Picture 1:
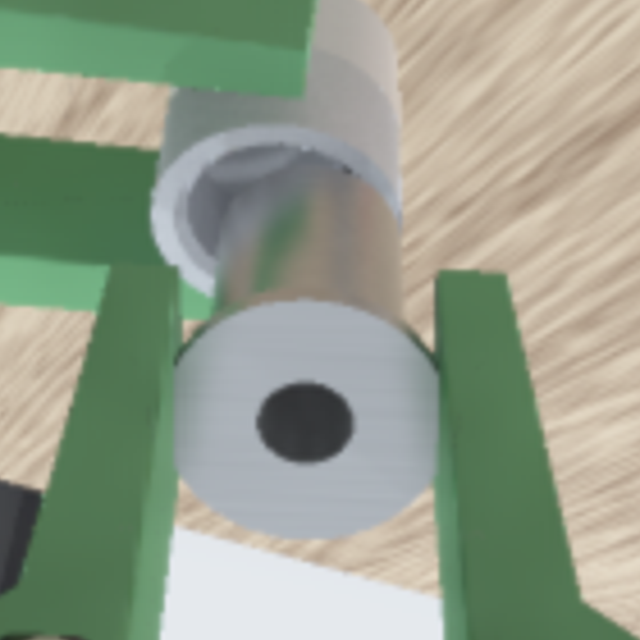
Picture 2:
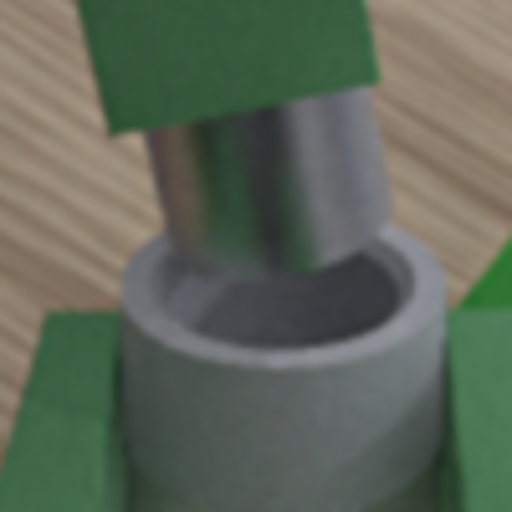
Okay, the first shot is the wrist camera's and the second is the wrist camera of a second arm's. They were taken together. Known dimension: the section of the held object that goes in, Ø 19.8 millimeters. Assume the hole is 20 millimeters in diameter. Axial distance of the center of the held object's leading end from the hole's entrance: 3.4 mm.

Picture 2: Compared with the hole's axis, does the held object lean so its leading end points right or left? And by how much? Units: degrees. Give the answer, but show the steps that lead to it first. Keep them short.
Leading end at (280, 221)
10 mm back along its center line: (257, 116)
If it were straight, that would be at (280, 114)
The difference has a component of 22.5 px left
At about 11.79 px/mm, that's 22.5 / 11.79 = 1.9 mm
Its back end leans asin(1.9 / 10) = 11° that way, so its leading end points right
Answer: 11° right
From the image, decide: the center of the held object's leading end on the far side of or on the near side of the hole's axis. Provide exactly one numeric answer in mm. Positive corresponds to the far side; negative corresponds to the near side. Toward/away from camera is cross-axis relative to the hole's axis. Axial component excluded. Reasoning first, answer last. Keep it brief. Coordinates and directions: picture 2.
Picture 2: leading end at (280, 221), hole at (282, 279)
Picture 1: leading end at (310, 245), hole at (276, 222)
Let g be the gap along the axis, d the offset away from picture 2's camera, and s the offset to the right in picture 2
s ≈ -0.1 mm
In picture 2 it looks 4.8 mm out along the axis: 0.87 g + 0.49 d = 4.8
In picture 1 it looks 3.8 mm across the axis (right is positive): 1.0 d + 0.02 s = 3.8
Solving: g = 3.4 mm, d = 3.8 mm
Answer: +3.8
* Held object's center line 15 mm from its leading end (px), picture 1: (307, 330)
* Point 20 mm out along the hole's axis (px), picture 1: (268, 364)
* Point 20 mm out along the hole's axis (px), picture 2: (281, 60)
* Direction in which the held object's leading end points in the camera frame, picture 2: [0.19, 0.95, 0.26]
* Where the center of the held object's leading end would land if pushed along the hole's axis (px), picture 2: (280, 257)
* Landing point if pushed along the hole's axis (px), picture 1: (310, 222)
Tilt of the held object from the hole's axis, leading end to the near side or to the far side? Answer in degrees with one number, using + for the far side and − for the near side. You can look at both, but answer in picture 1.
+11
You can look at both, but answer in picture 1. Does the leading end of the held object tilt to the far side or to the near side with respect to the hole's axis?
Far side
